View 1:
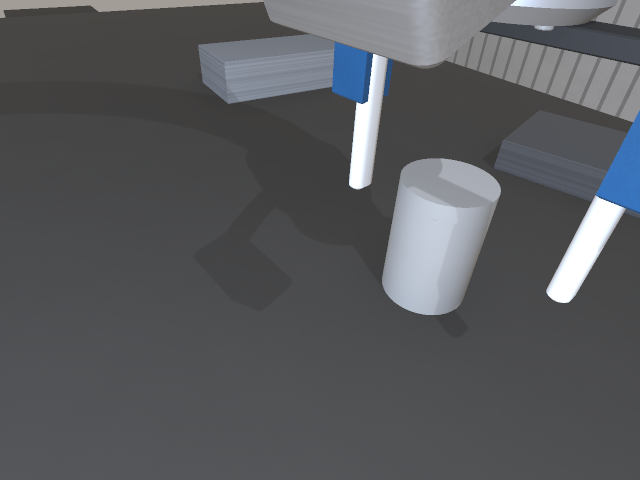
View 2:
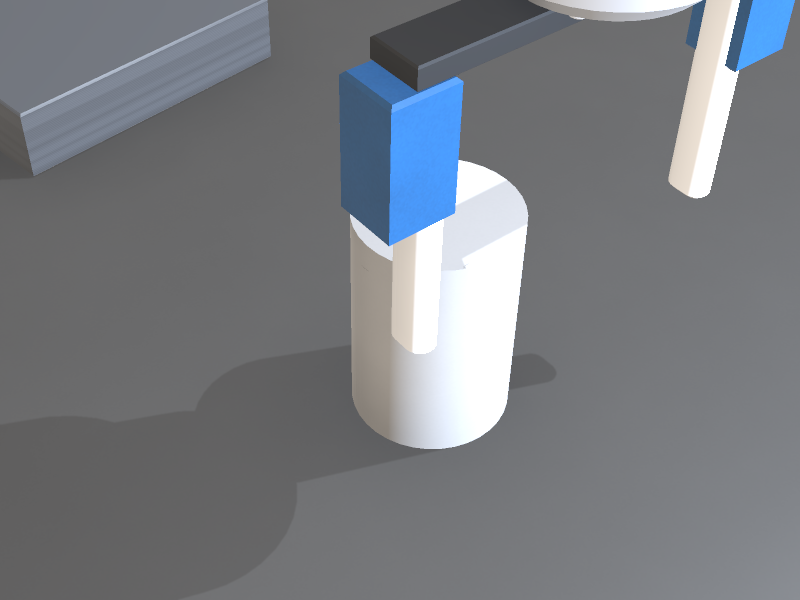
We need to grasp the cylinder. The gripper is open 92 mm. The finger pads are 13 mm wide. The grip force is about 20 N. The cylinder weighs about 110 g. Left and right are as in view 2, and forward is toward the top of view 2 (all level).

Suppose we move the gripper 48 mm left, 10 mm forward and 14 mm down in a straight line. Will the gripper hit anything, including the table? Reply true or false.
false
